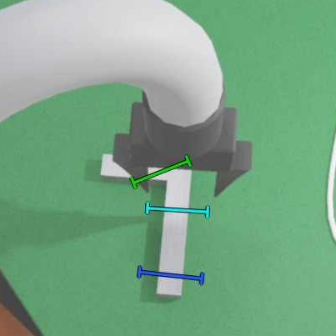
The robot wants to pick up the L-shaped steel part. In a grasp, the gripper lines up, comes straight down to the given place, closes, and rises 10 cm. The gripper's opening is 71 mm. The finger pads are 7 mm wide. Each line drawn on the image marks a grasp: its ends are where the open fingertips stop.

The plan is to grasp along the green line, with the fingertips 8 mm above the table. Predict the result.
A finger hits the L-shaped steel part on the way in.
